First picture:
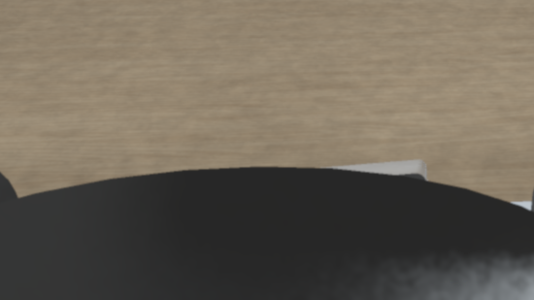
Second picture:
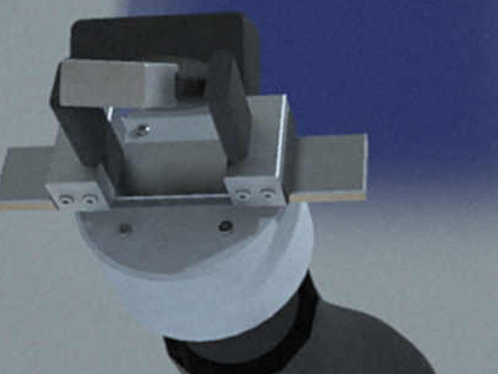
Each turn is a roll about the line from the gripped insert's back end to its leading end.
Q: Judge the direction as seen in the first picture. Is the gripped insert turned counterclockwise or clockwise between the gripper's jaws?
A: counterclockwise
